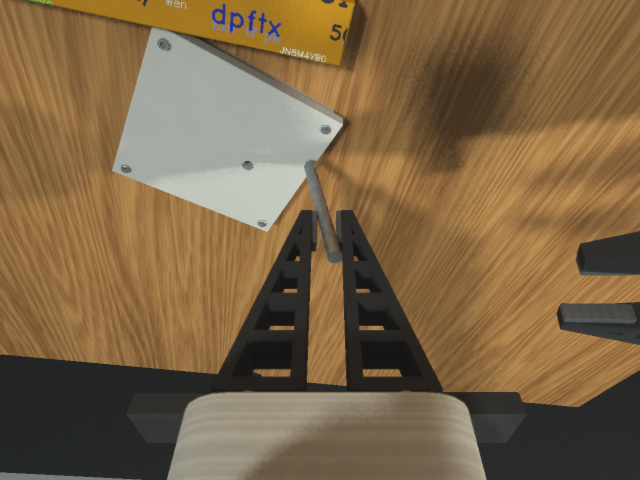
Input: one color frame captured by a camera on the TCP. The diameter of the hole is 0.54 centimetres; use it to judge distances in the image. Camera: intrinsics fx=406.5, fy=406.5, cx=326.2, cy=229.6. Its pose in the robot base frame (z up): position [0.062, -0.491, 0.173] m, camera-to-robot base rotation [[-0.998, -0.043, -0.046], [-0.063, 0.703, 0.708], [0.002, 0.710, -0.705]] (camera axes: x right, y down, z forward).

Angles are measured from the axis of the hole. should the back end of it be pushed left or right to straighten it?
left
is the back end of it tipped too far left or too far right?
right
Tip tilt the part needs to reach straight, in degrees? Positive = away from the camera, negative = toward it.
-10°
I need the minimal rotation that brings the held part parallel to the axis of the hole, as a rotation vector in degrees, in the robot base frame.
[-8, 9, 0]
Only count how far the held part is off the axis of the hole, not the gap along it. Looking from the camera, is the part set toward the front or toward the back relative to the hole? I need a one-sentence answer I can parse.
It is set toward the front.
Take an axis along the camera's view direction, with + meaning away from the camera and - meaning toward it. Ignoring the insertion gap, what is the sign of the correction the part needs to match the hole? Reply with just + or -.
+
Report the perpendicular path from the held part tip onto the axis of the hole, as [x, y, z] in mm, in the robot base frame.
[29.0, 5.4, 0.0]
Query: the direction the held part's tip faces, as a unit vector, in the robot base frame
[0.16, 0.15, -0.98]
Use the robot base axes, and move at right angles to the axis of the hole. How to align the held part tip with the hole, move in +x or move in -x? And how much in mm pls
+x, 29.0 mm
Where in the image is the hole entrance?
(247, 165)
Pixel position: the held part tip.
(308, 163)
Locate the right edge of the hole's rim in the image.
(253, 166)
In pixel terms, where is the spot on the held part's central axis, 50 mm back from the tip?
(326, 227)
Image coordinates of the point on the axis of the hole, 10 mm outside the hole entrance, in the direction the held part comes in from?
(244, 178)
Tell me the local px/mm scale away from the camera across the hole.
1.7
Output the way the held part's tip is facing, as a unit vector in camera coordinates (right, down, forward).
[-0.17, -0.60, 0.79]
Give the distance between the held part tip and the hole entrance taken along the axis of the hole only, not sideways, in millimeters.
3.4 mm
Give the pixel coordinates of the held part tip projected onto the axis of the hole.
(246, 170)
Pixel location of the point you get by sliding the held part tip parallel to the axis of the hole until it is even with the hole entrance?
(308, 159)
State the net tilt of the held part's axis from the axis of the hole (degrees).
12°
